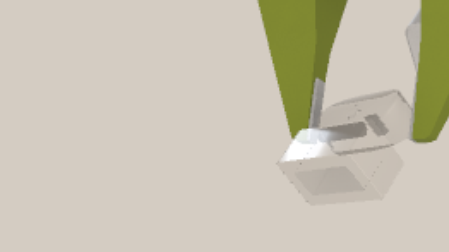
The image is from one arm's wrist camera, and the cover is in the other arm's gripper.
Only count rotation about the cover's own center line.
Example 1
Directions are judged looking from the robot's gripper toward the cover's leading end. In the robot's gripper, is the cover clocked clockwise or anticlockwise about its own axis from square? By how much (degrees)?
15° clockwise
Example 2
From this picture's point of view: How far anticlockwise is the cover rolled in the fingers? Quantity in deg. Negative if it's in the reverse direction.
15
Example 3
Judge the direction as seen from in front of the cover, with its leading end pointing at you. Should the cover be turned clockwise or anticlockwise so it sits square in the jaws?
Clockwise
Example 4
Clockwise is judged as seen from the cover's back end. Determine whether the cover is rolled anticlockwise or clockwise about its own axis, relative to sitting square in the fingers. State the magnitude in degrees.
15° clockwise
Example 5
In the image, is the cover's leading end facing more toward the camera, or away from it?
Toward
